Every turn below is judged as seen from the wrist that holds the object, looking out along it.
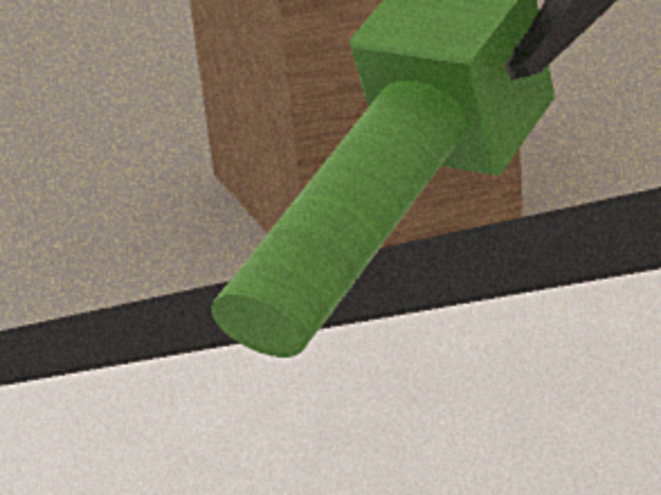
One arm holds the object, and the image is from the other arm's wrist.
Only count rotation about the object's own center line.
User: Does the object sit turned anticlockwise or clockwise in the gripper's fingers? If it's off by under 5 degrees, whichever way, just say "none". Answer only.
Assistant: anticlockwise
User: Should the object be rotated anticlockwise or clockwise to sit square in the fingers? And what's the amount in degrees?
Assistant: 17 degrees clockwise
